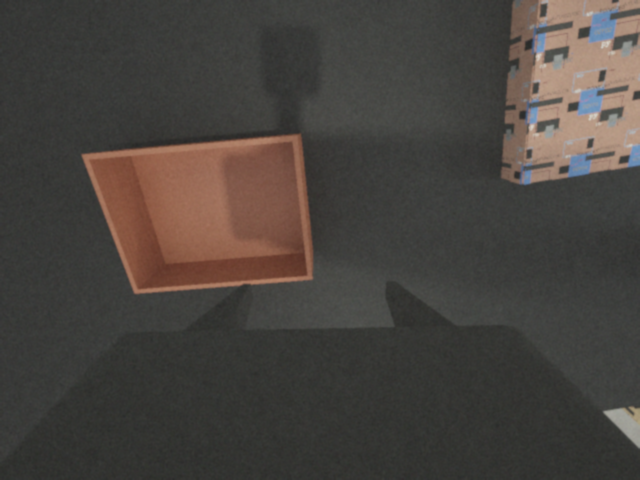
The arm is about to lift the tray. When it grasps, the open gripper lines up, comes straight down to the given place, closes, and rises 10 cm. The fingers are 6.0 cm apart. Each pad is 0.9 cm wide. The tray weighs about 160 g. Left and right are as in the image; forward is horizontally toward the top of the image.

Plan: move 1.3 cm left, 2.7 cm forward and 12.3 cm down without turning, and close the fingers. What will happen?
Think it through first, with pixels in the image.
Open fingertips: (265, 181) and (338, 179)
Their height above the table: 4.6 cm
Way in: clear.
The fingers overlap it by 0.9 cm from their tips.
Width at the pads: 0.4 cm
Once gripped, the pads press on it head-on.
Weight: about 160 g
Center of mass: (220, 210), 8.3 cm horizontally from the middle of where it's gripped
The pads can hold that.
Answer: It's held firmly, and lifts cleanly.

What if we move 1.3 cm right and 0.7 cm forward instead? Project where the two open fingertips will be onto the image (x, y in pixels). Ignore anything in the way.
(281, 277) and (417, 274)

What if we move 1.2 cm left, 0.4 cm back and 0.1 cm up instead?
(225, 300) and (358, 297)
